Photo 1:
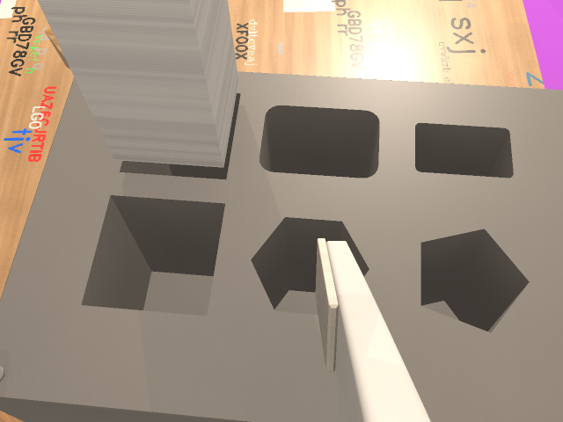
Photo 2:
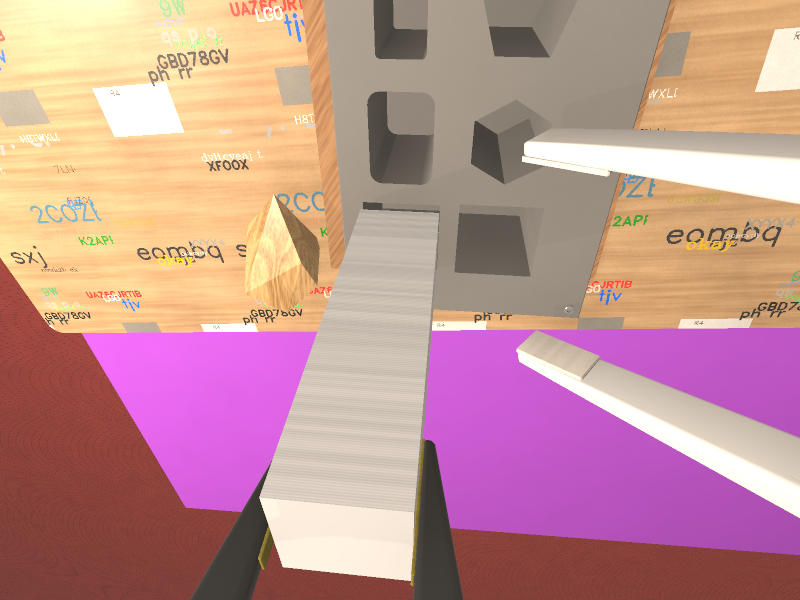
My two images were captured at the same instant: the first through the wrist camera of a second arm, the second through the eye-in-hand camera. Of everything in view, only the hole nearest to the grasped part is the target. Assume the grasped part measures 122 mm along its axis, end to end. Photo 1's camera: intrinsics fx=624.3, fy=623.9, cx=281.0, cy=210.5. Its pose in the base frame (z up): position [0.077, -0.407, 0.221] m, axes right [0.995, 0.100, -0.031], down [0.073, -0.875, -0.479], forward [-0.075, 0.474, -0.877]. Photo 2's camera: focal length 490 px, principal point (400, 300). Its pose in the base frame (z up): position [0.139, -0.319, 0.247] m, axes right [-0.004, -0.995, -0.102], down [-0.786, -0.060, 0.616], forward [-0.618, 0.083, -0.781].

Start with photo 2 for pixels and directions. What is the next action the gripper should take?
It's lined up and straight, so push it straight in.
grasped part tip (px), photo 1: (178, 118)
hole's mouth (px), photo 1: (182, 131)
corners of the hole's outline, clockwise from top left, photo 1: (141, 87), (240, 93), (226, 179), (119, 172)
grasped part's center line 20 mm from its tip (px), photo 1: (165, 72)
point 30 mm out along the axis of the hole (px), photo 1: (162, 62)
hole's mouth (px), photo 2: (401, 237)
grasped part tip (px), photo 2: (399, 245)
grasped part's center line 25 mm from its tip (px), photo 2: (392, 280)
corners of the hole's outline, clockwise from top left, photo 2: (362, 202), (440, 205), (436, 269), (366, 266)
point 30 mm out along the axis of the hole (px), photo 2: (393, 278)
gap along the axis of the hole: 6.2 mm
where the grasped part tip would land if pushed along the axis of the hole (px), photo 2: (401, 237)
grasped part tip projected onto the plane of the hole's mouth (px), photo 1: (182, 131)

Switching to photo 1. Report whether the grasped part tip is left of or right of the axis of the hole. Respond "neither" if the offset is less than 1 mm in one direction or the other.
neither
